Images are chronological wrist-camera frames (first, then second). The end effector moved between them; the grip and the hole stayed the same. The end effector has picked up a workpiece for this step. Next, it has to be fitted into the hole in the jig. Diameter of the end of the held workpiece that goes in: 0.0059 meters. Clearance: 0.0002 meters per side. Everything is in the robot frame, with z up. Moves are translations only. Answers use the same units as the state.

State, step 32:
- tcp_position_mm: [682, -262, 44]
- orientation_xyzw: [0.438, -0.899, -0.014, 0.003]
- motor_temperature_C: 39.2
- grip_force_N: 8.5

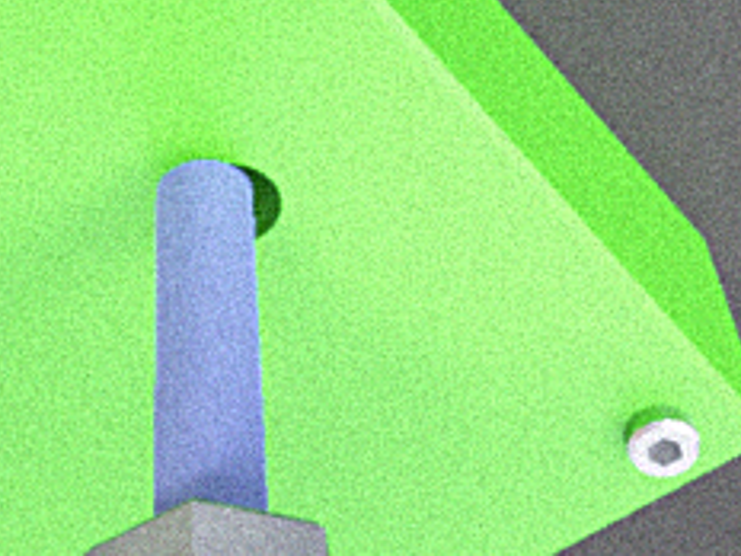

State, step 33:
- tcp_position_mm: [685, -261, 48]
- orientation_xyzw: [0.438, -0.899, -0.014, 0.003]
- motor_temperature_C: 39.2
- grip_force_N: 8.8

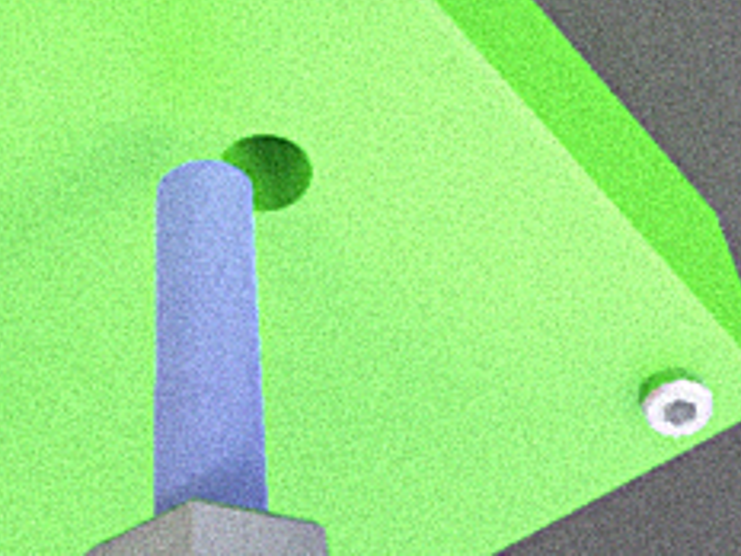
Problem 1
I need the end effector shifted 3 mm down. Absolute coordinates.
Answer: [685, -261, 45]
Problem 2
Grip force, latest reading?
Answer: 8.8 N
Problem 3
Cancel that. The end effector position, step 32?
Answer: [682, -262, 44]
